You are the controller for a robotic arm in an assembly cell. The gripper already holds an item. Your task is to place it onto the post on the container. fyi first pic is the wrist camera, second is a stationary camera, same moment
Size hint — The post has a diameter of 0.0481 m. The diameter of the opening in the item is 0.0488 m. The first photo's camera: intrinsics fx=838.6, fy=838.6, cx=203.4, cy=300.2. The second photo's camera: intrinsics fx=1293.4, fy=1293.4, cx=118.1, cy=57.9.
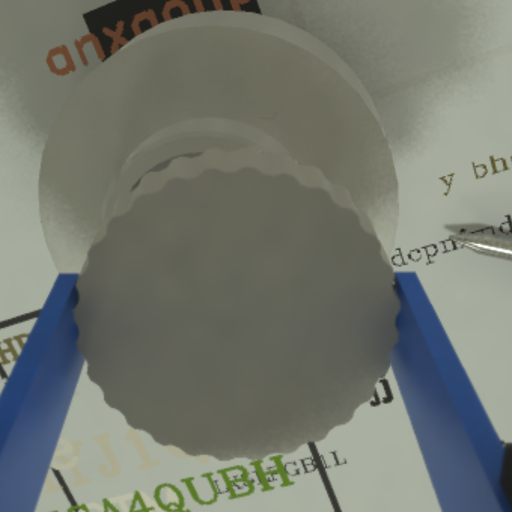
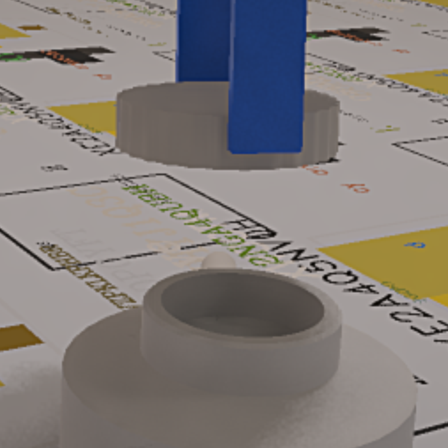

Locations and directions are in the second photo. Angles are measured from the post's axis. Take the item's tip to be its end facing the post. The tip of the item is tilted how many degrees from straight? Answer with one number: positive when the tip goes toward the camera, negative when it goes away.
+4°

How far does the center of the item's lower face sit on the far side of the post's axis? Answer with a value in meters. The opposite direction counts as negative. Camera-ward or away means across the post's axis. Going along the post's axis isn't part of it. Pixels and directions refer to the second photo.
0.0080

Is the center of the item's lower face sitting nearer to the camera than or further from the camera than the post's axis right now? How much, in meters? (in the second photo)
further, 0.0080 m

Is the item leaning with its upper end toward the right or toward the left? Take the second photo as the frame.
Its upper end is leaning toward the left.

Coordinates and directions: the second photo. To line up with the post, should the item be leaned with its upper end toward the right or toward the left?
Its upper end should be leaned toward the right.

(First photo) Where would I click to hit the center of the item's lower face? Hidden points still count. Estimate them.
(235, 295)

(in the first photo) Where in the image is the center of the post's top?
(206, 240)

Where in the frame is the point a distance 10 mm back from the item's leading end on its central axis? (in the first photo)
(235, 320)

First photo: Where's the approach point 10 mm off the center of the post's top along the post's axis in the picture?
(200, 257)

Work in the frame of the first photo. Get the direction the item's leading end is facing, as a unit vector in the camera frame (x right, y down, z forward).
[0.03, -0.42, 0.91]

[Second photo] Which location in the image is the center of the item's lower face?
(225, 146)

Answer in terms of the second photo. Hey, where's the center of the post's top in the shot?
(242, 303)

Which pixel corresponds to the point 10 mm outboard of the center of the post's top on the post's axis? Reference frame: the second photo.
(244, 263)

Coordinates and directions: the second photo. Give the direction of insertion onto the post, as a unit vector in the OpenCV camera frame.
[-0.04, 0.98, 0.21]

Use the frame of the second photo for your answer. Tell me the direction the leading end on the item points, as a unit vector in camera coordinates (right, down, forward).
[-0.01, 0.99, 0.13]

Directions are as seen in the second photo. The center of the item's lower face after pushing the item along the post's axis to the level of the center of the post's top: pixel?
(217, 288)

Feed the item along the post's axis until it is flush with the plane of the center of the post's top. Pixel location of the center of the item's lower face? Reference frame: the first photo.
(249, 224)
